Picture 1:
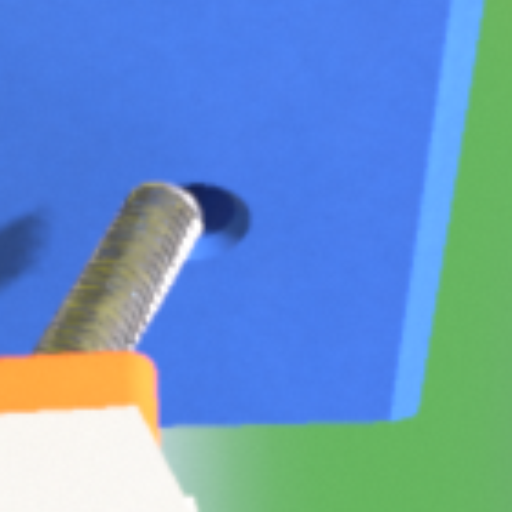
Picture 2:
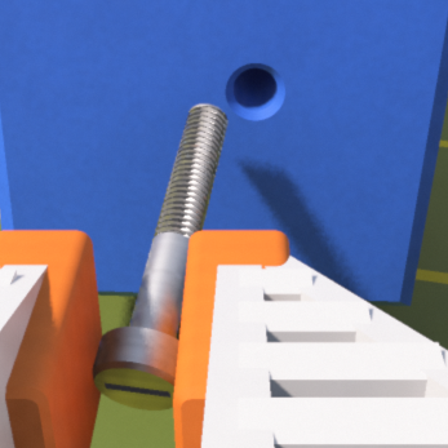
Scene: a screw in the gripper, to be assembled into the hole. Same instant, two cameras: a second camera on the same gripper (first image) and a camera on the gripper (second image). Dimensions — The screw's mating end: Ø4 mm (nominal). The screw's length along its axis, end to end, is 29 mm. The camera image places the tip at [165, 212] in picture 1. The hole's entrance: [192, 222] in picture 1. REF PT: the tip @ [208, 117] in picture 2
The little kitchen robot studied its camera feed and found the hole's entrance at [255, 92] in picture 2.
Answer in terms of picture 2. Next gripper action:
Swing the screw's tail end 9° right and 23° closer to the camera, pivoting on its tip. Move the screw 4 mm right and 1 mm closer to the camera. Then slide it straight in.

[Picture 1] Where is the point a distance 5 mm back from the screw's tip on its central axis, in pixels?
[126, 277]

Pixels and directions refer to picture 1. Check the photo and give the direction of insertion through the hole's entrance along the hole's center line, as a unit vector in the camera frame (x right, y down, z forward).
[0.00, -0.86, 0.52]

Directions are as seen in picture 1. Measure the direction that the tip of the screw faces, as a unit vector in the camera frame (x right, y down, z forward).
[0.40, -0.71, 0.58]

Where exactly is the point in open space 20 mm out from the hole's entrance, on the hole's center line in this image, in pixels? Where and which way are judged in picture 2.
[258, 185]

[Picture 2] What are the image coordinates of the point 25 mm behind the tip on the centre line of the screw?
[149, 342]

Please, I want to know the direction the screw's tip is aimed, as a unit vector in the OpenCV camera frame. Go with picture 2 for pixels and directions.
[0.17, -0.83, 0.54]

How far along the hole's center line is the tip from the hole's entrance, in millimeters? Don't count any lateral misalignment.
3 mm

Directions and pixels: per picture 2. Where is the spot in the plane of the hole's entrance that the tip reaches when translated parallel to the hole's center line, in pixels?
[209, 105]

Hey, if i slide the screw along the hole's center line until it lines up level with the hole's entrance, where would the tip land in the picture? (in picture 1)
[162, 163]

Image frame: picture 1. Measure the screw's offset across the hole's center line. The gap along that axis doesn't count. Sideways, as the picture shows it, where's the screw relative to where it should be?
Too far left

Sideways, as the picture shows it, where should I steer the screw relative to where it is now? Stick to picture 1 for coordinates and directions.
Further right
